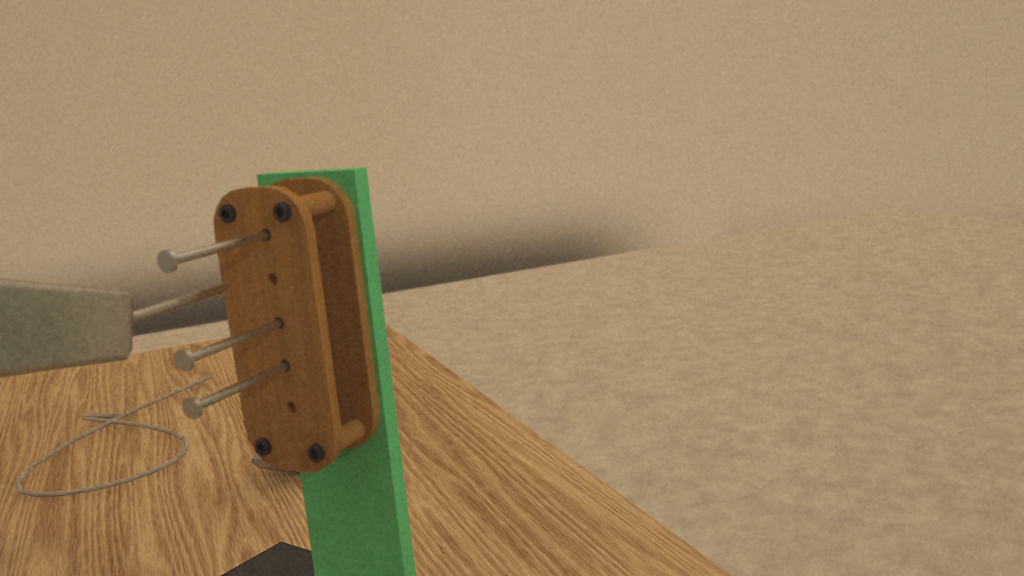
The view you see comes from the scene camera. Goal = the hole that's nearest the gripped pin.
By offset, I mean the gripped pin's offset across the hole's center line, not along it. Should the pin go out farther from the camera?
No
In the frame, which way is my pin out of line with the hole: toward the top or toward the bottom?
top
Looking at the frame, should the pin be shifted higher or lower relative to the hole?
Lower
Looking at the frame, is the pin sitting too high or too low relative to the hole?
Too high
